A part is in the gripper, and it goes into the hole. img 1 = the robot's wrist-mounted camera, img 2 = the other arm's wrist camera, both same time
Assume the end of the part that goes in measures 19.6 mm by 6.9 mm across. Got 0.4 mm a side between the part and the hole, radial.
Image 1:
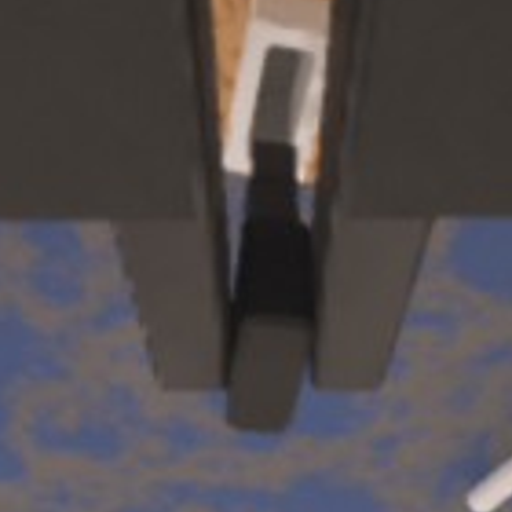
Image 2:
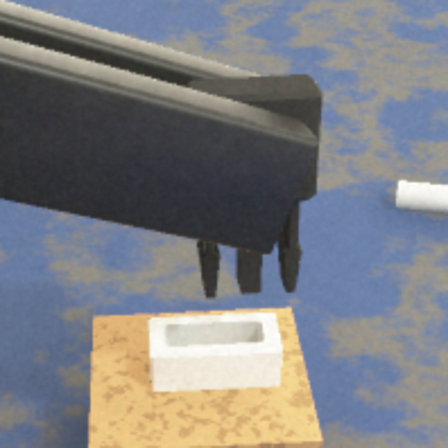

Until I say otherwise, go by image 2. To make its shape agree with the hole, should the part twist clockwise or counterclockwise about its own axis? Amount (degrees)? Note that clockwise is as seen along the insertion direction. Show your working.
Across its tip, its midline runs from (203, 289) to (292, 282)
Matched to the hole, that would run from (203, 288) to (292, 284)
So it's rolled about 3° counterclockwise
So: clockwise, 3°
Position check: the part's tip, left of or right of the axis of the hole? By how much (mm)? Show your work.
Tip at (248, 286), hole at (213, 333)
Gap along the axis ≈ 11.3 mm
Pushed straight in, it lands at (247, 332)
Its miss has a component of 33.3 px right
Scale that way ≈ 4.89 px/mm
Offset = 33.3 / 4.89 = 6.8 mm
So: right, 6.8 mm
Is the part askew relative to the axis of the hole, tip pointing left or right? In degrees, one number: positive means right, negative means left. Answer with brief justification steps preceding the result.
Tip at (248, 286)
30 mm back along its center line: (251, 142)
If it were straight, that would be at (251, 145)
The difference has a component of 0.6 px left
At about 5.61 px/mm, that's 0.6 / 5.61 = 0.1 mm
Its tail end leans asin(0.1 / 30) = 0° that way
So: 0
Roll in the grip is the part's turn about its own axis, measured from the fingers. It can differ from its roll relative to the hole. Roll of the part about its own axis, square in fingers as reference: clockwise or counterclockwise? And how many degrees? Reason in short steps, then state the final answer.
Across its tip, its midline runs from (203, 289) to (292, 282)
Square in the fingers, that would run from (205, 292) to (290, 279)
So it's rolled about 8° clockwise
So: clockwise, 8°
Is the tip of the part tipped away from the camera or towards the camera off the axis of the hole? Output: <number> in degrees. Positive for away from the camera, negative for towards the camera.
-2
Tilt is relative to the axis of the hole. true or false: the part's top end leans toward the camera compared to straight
false
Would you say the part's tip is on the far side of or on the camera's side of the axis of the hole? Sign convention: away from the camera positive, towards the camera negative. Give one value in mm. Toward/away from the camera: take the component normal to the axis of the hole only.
0.6
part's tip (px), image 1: (266, 190)
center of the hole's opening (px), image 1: (278, 108)
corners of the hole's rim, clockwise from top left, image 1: (267, 42), (317, 53), (288, 167), (243, 158)
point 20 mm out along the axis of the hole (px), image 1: (274, 190)
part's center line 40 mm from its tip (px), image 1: (267, 380)
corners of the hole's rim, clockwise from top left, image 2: (163, 324), (261, 320), (265, 342), (164, 347)
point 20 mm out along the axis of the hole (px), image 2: (213, 249)
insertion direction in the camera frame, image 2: [0.01, 0.77, 0.64]
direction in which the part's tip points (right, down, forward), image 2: [0.01, 0.80, 0.61]
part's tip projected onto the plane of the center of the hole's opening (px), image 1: (269, 145)
